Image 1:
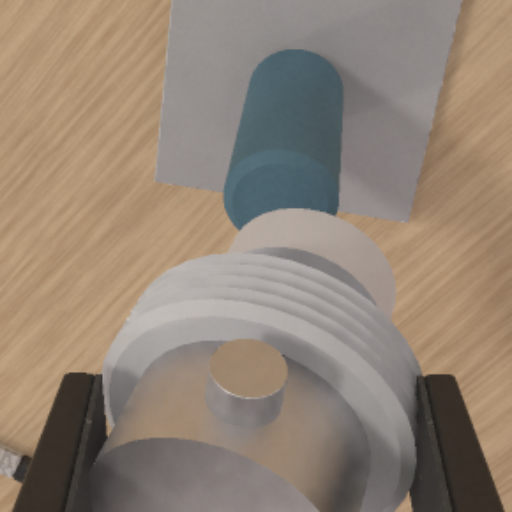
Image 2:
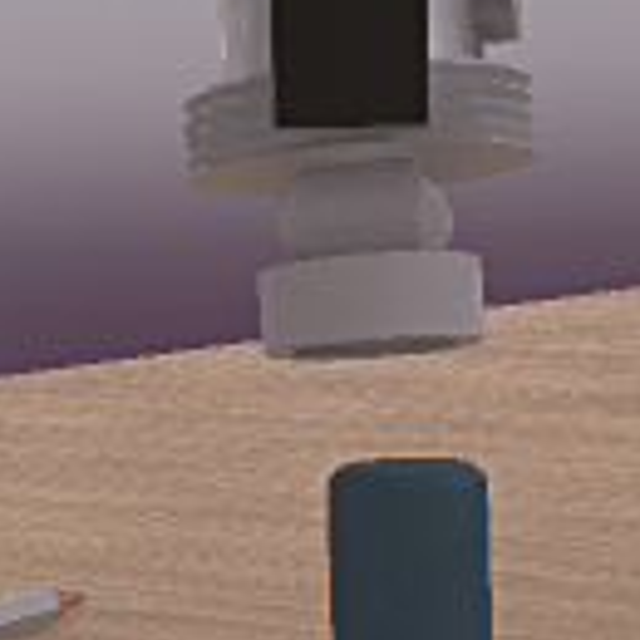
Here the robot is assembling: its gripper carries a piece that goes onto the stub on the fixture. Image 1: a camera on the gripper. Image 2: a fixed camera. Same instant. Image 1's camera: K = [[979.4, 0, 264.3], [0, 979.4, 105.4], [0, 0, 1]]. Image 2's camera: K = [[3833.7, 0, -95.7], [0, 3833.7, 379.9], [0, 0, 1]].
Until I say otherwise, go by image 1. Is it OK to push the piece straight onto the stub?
Not yet. Tilt the piece's rear end 11 deg to the right and 3 deg nearer to the camera, pivoting on its leading end. Move the piece 7 mm to the left and 3 mm nearer to the camera. Then slide it straight on.
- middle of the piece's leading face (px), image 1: [310, 279]
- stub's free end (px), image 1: [279, 205]
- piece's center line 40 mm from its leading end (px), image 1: [235, 470]
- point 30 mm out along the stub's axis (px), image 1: [264, 314]
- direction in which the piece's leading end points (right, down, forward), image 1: [0.28, -0.48, 0.83]
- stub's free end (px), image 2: [406, 465]
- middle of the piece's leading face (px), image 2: [374, 348]
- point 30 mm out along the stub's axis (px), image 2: [399, 235]
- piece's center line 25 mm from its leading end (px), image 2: [360, 155]
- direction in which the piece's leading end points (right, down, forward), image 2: [0.06, 0.99, -0.10]
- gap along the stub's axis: 16 mm
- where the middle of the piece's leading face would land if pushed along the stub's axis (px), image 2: [378, 472]
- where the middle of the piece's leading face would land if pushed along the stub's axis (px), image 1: [315, 223]
